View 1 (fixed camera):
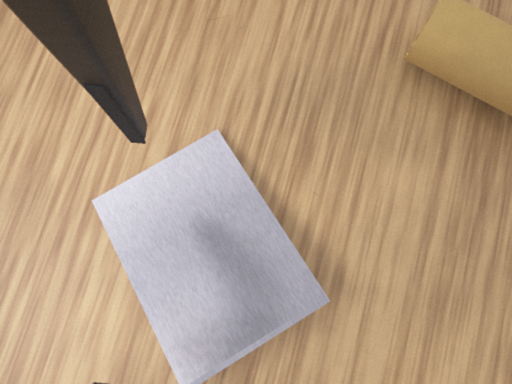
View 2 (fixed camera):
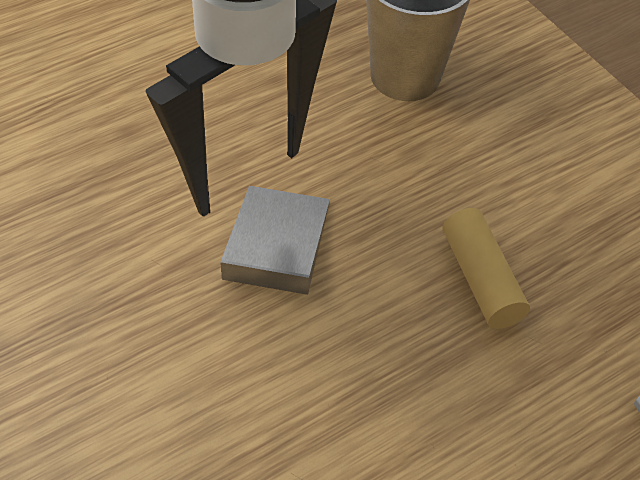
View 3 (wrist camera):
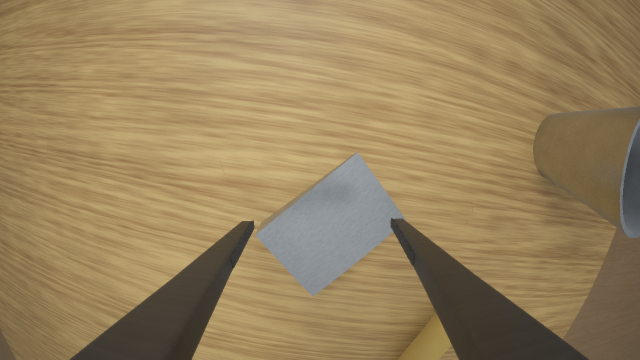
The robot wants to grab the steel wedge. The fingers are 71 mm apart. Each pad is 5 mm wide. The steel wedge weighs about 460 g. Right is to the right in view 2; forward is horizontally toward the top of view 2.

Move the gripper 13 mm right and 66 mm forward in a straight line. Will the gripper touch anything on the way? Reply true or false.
false
